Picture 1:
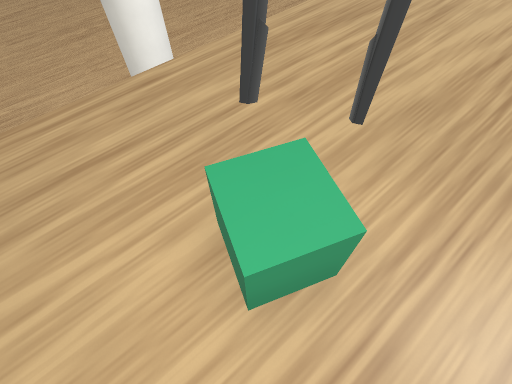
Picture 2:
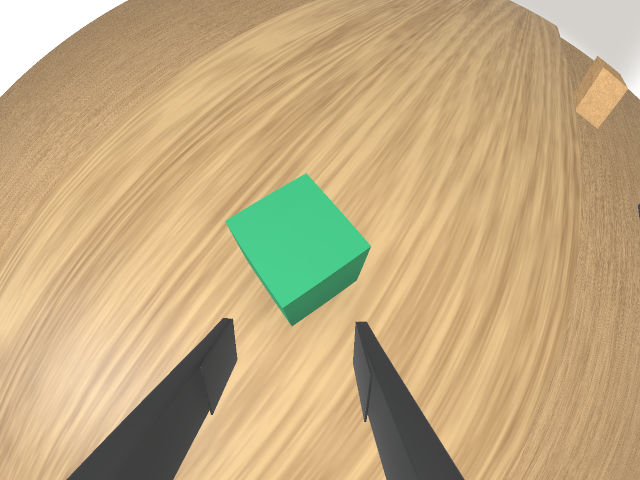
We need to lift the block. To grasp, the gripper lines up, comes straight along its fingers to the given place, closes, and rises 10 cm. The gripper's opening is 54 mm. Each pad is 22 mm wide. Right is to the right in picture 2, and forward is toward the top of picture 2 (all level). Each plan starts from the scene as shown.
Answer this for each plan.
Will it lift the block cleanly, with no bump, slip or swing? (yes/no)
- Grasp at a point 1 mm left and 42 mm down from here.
no
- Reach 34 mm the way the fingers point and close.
no
